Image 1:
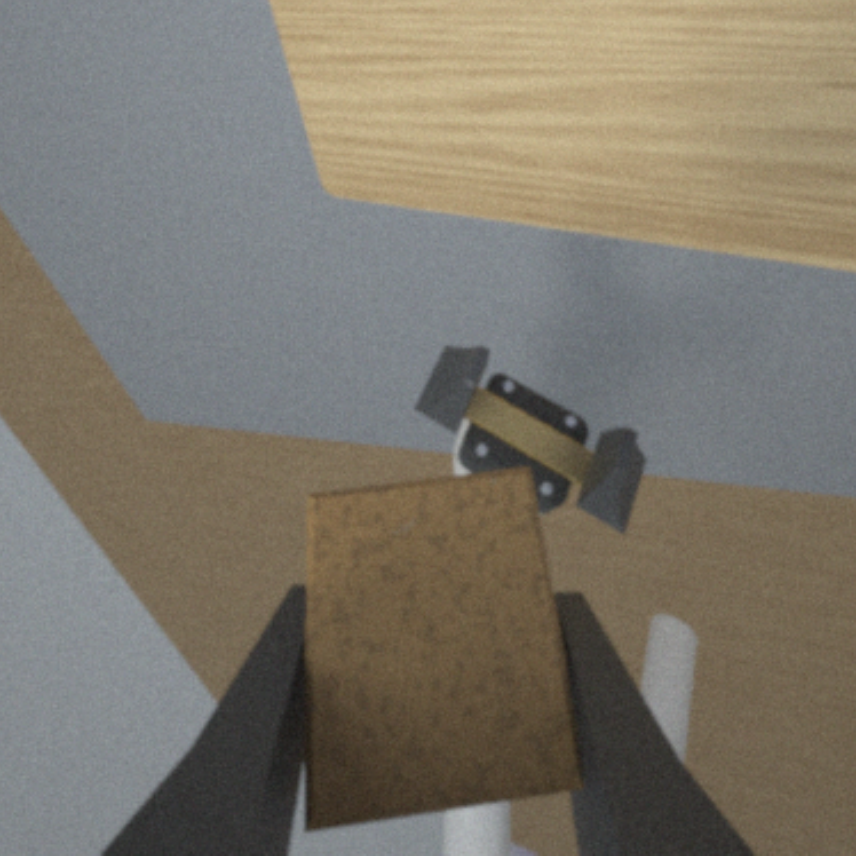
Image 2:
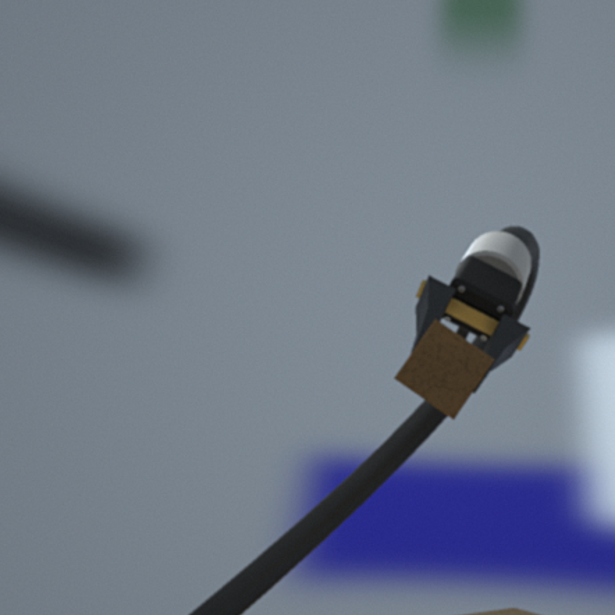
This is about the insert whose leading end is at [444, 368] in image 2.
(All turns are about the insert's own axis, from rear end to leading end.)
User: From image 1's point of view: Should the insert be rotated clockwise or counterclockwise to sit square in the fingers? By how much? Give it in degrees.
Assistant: 7° clockwise
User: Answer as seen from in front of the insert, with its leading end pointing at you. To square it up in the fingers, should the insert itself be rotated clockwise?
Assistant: No
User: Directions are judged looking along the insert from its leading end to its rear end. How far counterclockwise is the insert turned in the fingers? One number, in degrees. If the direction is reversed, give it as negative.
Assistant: -7
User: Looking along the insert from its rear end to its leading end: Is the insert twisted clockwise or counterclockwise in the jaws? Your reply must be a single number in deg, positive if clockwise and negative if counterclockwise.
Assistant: -7
